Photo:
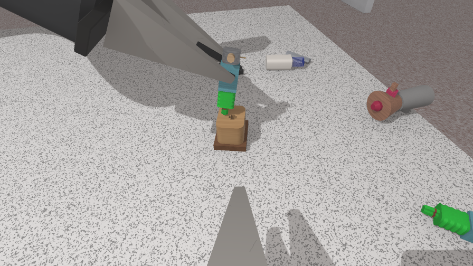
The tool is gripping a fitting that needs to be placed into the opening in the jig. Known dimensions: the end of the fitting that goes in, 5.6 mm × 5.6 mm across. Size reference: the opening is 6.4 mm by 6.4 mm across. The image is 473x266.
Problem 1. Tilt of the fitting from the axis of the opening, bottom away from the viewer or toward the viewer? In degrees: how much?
10° toward
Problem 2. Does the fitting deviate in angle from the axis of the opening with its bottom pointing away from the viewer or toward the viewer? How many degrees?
10° toward
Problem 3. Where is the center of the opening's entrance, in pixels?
(232, 116)
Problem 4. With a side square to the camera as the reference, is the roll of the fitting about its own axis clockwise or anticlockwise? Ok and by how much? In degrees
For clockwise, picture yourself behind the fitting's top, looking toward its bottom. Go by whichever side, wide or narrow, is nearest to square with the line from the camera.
Hard to tell from this view: somewhere between 18° clockwise and 35° anticlockwise. A closer look or another angle would help.
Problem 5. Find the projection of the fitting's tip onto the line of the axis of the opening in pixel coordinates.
(232, 115)
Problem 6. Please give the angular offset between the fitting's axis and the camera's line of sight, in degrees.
61
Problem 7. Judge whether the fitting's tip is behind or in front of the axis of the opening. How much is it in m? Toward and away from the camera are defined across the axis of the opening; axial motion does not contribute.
0.0031 m behind
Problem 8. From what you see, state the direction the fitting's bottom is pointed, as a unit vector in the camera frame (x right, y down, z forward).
[-0.13, 0.83, 0.55]
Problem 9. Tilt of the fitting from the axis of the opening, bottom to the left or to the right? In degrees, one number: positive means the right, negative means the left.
-9
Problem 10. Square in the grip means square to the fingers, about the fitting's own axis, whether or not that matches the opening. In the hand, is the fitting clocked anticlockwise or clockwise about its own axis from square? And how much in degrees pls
Hard to tell from this view: probably between 14° clockwise and 39° anticlockwise. A closer look or another angle would help.
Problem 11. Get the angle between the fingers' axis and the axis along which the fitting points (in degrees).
66
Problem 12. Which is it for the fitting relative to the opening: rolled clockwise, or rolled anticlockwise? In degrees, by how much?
Unclear from this view: probably between 23° clockwise and 30° anticlockwise. A closer look or another angle would help.
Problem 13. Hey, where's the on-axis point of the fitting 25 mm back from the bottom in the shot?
(227, 85)
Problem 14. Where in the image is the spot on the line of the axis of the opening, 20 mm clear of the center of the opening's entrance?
(232, 96)
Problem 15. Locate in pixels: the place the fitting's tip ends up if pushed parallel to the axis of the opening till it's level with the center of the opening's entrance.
(224, 114)
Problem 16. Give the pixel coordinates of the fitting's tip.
(224, 113)
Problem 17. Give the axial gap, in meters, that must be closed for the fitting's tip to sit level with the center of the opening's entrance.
0.0013 m
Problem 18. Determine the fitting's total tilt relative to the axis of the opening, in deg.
13
